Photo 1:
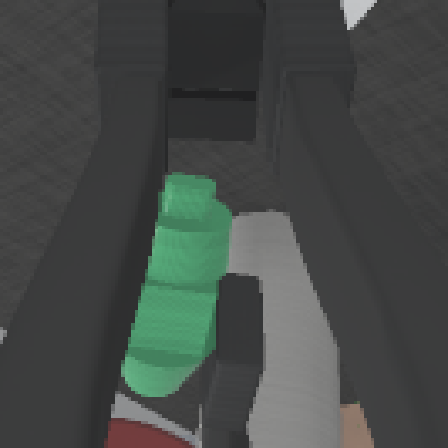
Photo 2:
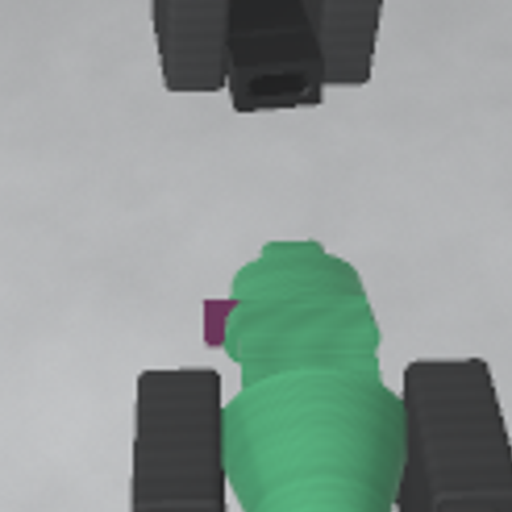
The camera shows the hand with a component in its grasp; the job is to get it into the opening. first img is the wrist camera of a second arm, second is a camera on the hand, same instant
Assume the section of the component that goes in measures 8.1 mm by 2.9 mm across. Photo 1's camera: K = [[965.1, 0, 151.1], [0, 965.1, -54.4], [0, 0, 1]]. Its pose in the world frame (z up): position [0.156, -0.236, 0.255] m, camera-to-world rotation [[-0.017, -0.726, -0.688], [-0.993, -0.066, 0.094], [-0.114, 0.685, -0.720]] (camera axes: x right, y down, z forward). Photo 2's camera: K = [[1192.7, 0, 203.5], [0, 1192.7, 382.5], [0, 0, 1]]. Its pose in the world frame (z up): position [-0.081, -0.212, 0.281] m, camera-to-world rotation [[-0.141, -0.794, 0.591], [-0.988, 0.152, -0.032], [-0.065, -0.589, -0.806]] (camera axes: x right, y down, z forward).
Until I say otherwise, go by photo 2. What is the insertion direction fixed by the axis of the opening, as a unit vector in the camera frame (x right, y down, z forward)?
[-0.13, -0.69, 0.71]
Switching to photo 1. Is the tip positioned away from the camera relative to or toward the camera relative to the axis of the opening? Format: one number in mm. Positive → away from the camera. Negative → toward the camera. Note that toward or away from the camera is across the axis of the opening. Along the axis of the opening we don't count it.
9.7
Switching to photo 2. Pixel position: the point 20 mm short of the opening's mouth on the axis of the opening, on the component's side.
[307, 170]
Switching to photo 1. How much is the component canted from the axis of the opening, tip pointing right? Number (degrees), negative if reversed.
7.0
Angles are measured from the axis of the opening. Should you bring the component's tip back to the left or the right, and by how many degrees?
The left, 7.0°
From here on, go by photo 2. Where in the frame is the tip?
[292, 250]
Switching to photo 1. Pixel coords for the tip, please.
[191, 181]
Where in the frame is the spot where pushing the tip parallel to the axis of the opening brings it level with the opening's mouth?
[195, 74]
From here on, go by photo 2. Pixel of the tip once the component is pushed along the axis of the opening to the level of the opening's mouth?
[262, 148]
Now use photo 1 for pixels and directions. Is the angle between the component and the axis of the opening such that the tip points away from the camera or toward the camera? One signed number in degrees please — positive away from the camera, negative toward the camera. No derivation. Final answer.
3.7
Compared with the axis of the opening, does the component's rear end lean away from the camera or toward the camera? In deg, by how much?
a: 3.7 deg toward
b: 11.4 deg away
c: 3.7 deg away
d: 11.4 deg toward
a
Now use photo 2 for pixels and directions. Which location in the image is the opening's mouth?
[279, 86]
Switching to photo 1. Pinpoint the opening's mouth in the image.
[210, 122]
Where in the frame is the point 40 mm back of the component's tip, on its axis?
[159, 338]
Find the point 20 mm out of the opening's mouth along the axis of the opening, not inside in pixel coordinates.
[205, 217]
